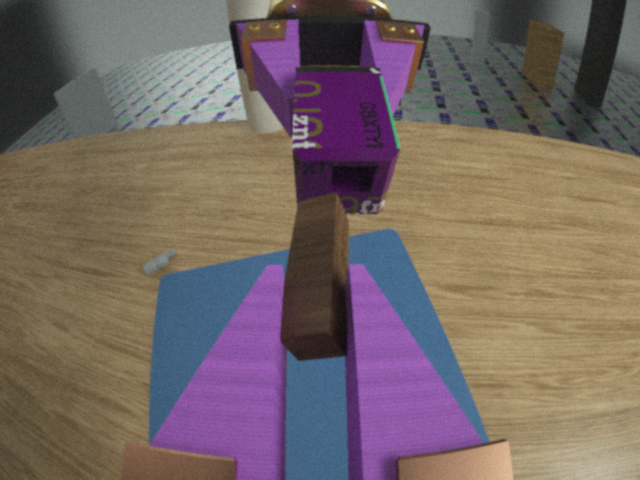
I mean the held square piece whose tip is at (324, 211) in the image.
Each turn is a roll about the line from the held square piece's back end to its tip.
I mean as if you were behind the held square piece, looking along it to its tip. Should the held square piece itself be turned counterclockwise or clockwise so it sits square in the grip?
Clockwise
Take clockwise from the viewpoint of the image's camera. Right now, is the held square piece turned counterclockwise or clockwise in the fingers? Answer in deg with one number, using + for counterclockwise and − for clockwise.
+21
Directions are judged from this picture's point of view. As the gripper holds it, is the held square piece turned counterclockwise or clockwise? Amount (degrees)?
Counterclockwise, 21 degrees
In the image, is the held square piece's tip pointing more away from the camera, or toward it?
Away
